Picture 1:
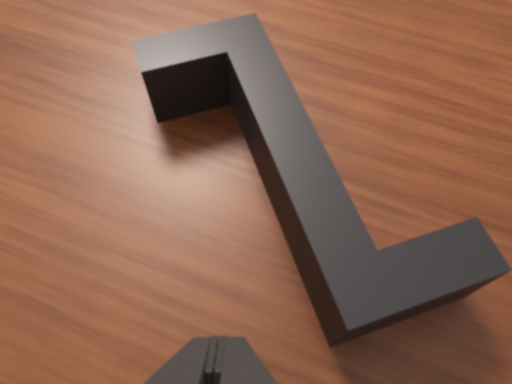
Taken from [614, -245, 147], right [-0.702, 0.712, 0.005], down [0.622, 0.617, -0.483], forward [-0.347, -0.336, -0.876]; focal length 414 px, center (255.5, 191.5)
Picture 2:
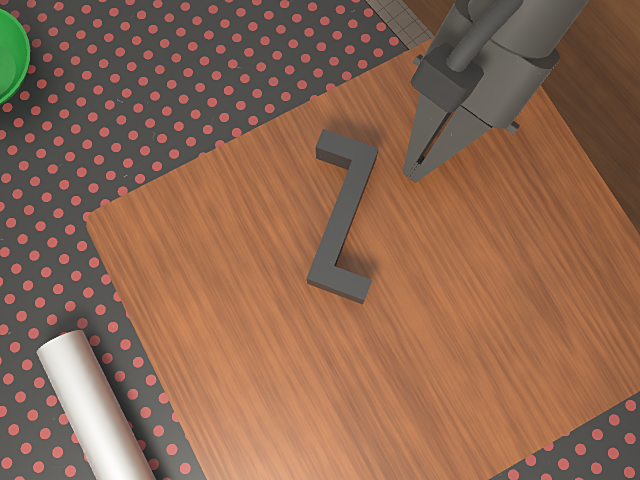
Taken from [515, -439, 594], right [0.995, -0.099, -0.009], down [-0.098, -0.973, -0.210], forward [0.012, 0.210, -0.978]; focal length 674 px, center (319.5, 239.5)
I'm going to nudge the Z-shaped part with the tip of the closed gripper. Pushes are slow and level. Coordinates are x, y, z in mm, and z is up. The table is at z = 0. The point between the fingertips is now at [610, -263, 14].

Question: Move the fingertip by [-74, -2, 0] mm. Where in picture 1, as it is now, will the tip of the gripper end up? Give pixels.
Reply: [365, 199]

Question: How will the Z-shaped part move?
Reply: It slides, and turns counterclockwise by about 25° (seen from above).
